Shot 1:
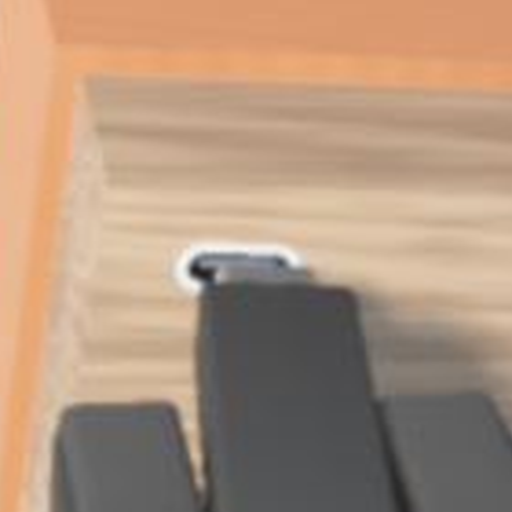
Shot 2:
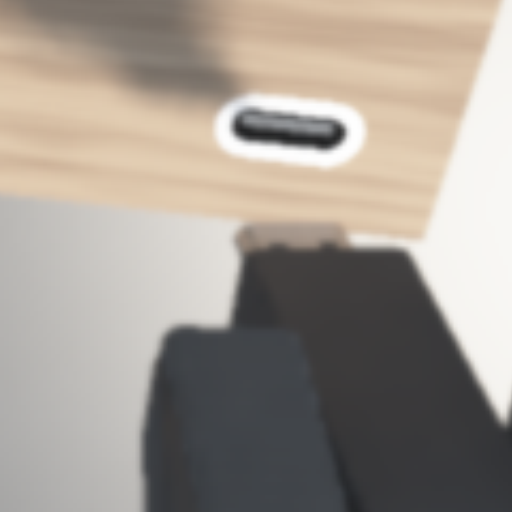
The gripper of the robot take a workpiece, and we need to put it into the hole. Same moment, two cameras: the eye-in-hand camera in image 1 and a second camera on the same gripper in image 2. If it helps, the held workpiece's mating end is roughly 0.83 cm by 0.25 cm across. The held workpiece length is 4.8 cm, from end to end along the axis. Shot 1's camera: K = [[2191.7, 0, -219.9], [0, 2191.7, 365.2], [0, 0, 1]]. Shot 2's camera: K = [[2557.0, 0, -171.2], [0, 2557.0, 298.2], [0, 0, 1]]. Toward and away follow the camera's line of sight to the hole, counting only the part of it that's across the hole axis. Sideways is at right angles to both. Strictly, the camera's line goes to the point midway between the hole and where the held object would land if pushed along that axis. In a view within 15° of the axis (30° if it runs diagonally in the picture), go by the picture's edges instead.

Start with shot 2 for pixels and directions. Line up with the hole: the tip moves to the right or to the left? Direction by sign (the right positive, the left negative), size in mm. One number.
2.1
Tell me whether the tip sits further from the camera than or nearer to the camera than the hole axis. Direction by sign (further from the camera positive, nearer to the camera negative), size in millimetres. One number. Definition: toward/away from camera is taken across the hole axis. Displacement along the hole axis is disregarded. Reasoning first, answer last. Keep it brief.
Shot 2: tip at (288, 234), hole at (289, 129)
Shot 1: tip at (266, 276), hole at (238, 268)
Let g be the gap along the axis, d the offset away from shot 2's camera, and s the offset to the right in shot 2
s ≈ -2.1 mm
In shot 2 it looks 7.1 mm out along the axis: 0.54 g + 0.84 d + 0.01 s = 7.1
In shot 1 it looks 1.3 mm out along the axis: 0.56 g - 0.82 d + 0.04 s = 1.3
Solving: g = 7.7 mm, d = 3.5 mm
So: 3.5
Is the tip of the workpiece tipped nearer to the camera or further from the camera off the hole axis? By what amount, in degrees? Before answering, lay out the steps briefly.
If it were straight, the workpiece would be seen about 35° from end-on
It's seen about 38° from end-on
Its rear end leans 38 - 35 = 3° further from the camera, so its tip points nearer to the camera
So: 3° nearer
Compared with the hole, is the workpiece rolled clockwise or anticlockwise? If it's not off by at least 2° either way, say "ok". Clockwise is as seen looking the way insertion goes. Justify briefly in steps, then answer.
Across its tip, its midline runs from (233, 235) to (343, 233)
Matched to the hole, that would run from (234, 231) to (342, 237)
So it's rolled about 4° anticlockwise
So: Anticlockwise
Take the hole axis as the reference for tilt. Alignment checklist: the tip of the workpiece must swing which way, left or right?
right
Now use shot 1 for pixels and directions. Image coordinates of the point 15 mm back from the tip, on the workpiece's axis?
(280, 379)
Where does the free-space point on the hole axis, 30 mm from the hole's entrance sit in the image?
(309, 481)
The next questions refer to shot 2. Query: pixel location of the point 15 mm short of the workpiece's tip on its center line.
(349, 360)
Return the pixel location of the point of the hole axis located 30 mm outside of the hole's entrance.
(362, 374)
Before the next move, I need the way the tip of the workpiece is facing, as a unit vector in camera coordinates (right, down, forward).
[-0.13, -0.58, 0.80]
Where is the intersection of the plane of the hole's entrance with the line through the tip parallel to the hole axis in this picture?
(272, 177)
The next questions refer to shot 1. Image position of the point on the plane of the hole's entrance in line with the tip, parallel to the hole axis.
(249, 227)
